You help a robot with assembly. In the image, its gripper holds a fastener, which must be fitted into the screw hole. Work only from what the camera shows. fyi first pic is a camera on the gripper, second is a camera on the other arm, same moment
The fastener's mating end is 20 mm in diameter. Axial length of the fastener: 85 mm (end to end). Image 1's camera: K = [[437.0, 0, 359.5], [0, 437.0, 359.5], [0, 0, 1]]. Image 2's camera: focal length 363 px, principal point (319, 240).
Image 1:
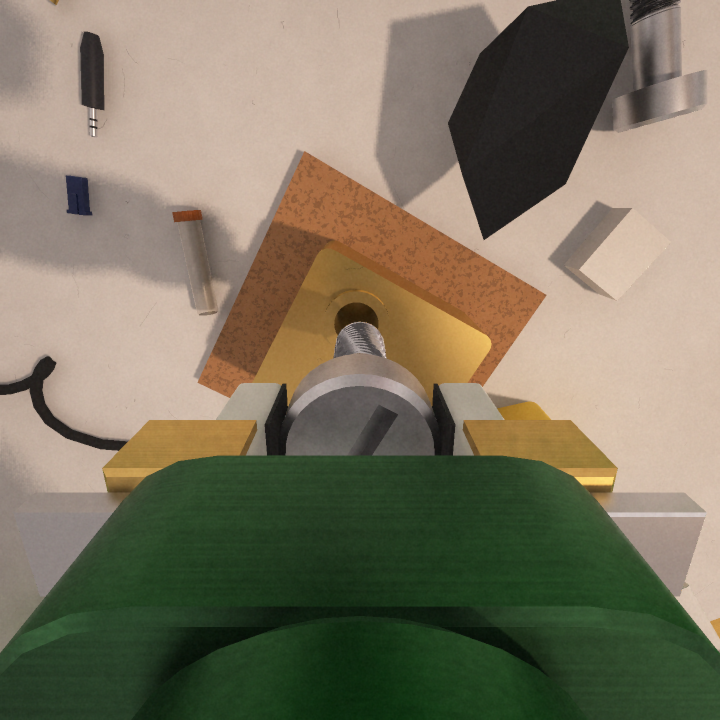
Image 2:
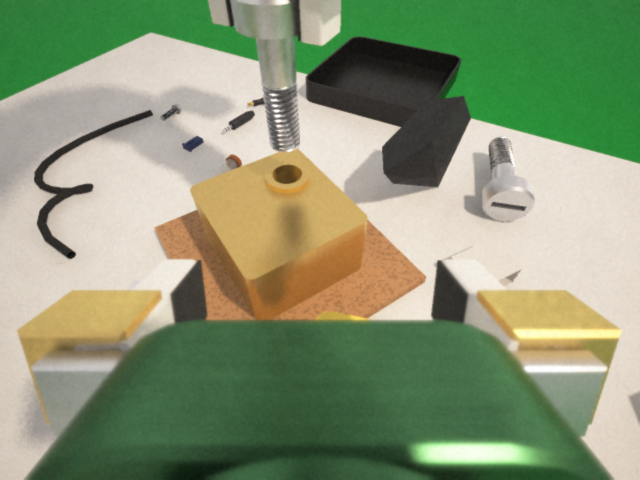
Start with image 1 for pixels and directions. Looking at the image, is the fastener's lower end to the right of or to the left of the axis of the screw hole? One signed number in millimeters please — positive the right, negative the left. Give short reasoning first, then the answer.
Leading end at (360, 343), screw hole at (356, 324)
Gap along the axis ≈ 26.2 mm
Pushed straight in, it lands at (360, 327)
Its miss has a component of 3.6 px to the right
Scale that way ≈ 2.14 px/mm
Offset = 3.6 / 2.14 = 1.7 mm
Answer: 1.7
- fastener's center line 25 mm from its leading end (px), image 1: (360, 364)
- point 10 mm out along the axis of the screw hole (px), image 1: (356, 330)
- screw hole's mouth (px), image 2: (287, 174)
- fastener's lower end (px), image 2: (285, 143)
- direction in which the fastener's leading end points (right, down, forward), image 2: [0.01, 0.65, 0.76]
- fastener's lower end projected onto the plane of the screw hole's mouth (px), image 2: (288, 176)
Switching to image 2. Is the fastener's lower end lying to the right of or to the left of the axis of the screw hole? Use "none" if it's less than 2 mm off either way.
none
